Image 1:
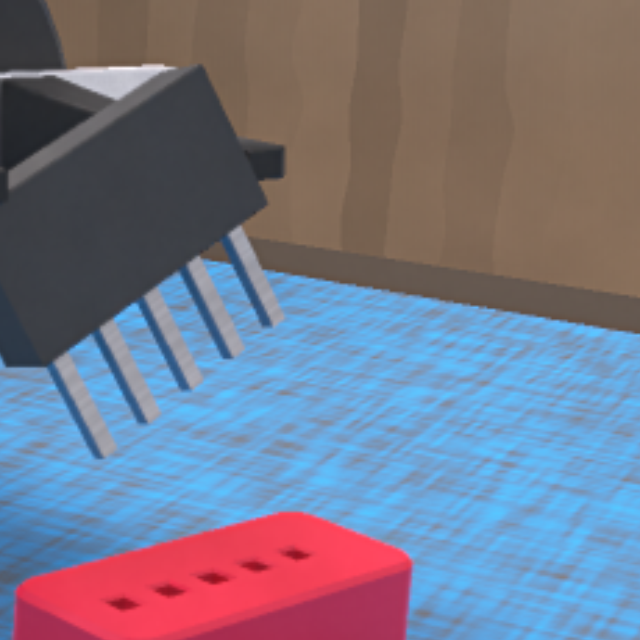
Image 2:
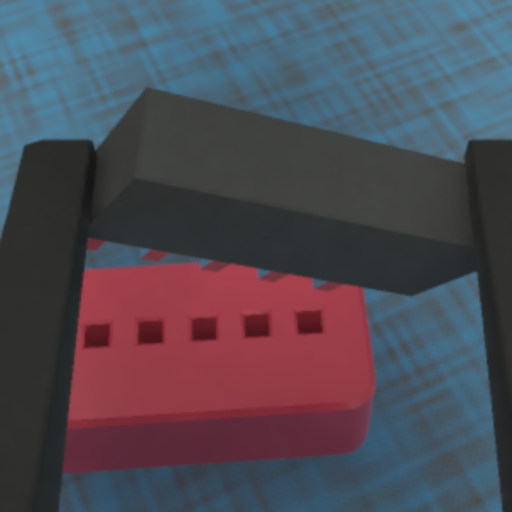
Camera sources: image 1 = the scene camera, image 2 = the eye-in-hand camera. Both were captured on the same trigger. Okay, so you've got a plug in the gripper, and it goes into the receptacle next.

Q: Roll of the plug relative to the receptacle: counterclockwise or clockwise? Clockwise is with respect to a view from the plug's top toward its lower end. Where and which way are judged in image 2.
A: Clockwise

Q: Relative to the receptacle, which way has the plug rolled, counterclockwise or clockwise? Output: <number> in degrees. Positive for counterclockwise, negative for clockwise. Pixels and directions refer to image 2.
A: -3.8

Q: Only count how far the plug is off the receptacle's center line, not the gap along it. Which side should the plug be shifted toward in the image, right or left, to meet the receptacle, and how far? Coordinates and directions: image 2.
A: Left, 1.9 mm

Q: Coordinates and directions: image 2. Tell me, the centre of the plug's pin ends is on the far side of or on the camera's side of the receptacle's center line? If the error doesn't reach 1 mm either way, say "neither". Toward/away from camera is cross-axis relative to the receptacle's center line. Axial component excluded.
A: Camera's side

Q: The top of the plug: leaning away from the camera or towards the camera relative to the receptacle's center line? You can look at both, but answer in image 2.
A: Towards

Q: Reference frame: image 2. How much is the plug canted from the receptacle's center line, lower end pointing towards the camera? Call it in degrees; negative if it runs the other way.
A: -20.4

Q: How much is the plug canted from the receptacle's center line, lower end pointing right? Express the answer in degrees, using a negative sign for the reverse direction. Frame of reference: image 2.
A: -22.0

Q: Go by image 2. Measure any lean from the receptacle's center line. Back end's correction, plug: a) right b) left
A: b
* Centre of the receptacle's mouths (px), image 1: [213, 575]
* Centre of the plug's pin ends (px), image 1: [192, 385]
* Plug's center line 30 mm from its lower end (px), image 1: [91, 185]
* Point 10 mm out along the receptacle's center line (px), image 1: [219, 504]
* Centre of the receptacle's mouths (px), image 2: [203, 327]
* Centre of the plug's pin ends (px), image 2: [209, 261]
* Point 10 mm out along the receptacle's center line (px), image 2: [198, 294]
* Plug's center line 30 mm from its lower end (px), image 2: [313, 194]
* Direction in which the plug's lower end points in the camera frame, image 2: [-0.42, 0.38, 0.83]
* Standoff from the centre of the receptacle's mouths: 25.6 mm
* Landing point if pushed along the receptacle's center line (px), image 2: [219, 352]
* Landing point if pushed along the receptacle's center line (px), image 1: [179, 570]

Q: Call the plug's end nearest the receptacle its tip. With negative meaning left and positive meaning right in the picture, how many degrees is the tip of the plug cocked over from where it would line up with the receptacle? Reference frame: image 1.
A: 29.2°

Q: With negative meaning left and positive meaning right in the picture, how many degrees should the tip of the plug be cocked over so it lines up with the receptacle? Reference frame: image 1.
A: -29.2°

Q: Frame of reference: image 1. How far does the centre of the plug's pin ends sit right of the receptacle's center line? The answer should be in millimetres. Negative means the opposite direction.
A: -4.6

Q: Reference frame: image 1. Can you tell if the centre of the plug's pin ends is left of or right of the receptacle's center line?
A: Left
